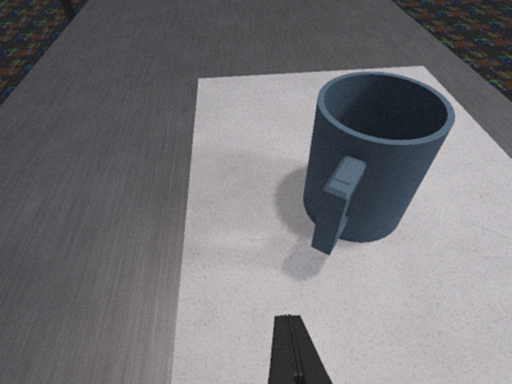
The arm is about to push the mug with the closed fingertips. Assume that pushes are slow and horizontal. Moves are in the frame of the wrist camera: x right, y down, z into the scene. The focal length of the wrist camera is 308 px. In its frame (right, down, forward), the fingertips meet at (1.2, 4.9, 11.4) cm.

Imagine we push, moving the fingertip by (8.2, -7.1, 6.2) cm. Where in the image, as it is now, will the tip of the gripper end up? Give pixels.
(419, 152)

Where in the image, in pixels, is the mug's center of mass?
(359, 172)

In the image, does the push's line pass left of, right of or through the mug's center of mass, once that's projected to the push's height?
Right of it

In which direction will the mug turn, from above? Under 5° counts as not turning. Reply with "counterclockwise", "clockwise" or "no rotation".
counterclockwise
